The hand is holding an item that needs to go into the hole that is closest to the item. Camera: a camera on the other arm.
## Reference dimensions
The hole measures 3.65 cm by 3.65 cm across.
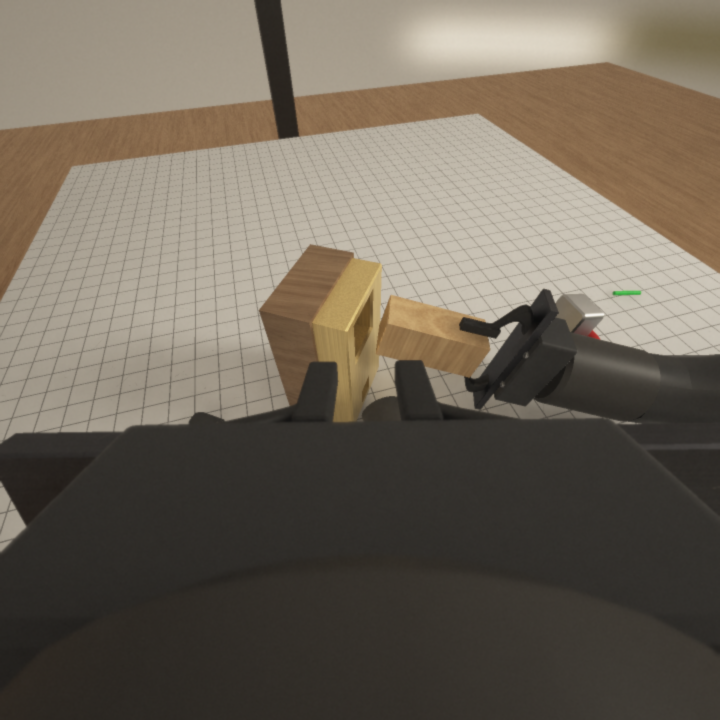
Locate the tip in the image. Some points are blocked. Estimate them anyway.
(382, 324)
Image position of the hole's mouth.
(364, 326)
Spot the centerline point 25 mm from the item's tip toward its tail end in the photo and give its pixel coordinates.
(415, 332)
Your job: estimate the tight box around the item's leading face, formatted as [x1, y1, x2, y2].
[375, 295, 389, 352]
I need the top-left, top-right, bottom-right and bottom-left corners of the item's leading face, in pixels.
(389, 295), (387, 323), (375, 352), (379, 325)
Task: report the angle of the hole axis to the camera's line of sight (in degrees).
76
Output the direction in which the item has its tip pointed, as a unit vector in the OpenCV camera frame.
[-0.97, -0.24, -0.08]
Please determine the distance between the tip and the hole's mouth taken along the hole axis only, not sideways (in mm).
12.0
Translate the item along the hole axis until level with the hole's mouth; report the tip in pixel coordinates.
(367, 320)
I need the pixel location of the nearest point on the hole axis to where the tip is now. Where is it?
(380, 330)
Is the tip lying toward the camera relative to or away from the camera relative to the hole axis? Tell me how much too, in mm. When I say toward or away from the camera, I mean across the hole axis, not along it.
Can't tell exactly from this view: somewhere between 5.0 mm toward and 8.0 mm away. I'd look again from closer, or from another side.
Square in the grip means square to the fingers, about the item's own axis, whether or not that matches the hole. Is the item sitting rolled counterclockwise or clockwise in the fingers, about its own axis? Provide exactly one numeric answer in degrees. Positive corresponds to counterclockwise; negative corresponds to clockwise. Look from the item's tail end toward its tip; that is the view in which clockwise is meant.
0
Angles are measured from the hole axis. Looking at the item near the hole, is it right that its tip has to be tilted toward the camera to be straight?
No
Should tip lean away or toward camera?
away
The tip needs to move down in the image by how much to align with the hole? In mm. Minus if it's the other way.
4.9
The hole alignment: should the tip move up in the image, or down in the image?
down
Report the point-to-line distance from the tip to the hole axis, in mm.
6.6
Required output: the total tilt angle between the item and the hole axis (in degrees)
18
